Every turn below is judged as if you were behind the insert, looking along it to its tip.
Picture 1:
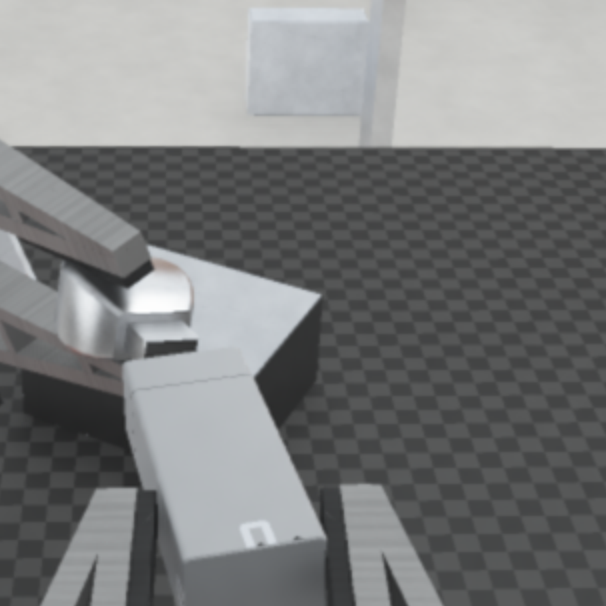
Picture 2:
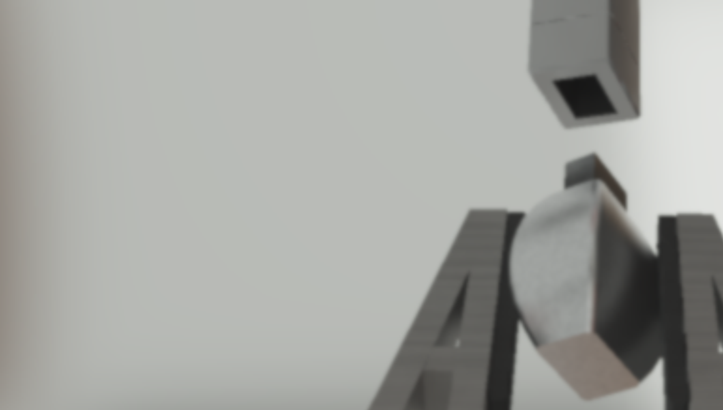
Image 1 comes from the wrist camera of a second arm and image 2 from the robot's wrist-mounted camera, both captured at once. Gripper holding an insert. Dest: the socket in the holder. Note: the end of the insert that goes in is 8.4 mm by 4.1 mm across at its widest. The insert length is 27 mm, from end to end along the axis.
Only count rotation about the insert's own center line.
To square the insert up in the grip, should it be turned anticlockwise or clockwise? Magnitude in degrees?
clockwise, 30°
